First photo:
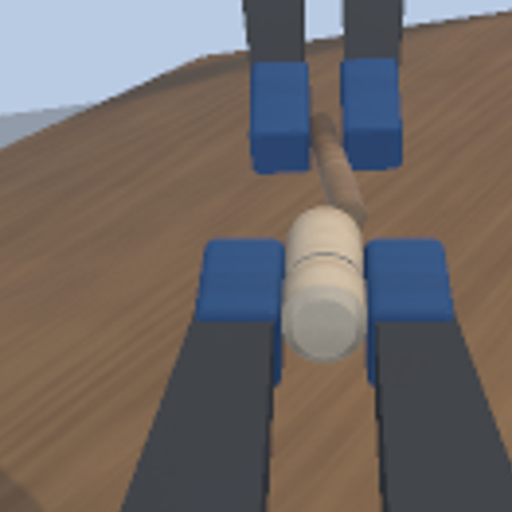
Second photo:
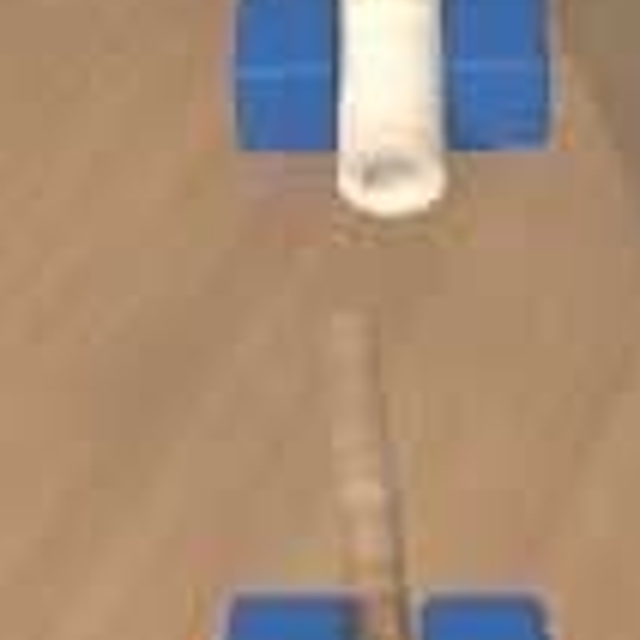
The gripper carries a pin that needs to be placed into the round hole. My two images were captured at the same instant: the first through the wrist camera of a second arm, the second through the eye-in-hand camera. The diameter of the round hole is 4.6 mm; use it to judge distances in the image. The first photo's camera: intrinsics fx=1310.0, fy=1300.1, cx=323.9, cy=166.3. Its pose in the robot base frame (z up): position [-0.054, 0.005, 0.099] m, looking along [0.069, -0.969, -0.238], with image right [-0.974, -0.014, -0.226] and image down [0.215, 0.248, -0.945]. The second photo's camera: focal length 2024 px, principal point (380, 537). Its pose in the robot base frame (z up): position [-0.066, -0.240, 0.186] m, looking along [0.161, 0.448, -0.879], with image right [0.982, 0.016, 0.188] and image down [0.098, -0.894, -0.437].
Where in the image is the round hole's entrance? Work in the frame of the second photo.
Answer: (391, 180)
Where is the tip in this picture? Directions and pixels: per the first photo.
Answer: (350, 217)
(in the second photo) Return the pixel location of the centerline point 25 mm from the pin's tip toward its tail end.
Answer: (378, 600)
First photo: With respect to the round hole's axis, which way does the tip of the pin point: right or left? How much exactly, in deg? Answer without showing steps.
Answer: Right, 5°
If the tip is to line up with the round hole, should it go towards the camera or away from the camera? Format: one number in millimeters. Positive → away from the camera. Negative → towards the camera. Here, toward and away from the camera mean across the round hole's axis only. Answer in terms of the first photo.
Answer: -1.8
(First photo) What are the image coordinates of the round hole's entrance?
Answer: (324, 241)
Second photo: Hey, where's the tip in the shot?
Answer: (350, 322)
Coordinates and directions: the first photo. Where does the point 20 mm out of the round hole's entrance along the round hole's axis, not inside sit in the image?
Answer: (324, 186)
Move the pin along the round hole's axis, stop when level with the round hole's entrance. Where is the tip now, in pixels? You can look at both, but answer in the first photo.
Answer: (352, 255)
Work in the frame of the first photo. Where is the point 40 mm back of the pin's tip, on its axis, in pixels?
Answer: (321, 130)
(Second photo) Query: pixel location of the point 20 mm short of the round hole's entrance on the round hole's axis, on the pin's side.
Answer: (390, 384)
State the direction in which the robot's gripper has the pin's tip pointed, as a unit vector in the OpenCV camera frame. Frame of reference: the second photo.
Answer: [-0.09, -0.86, 0.50]
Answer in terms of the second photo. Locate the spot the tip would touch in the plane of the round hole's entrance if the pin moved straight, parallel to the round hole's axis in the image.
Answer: (352, 194)
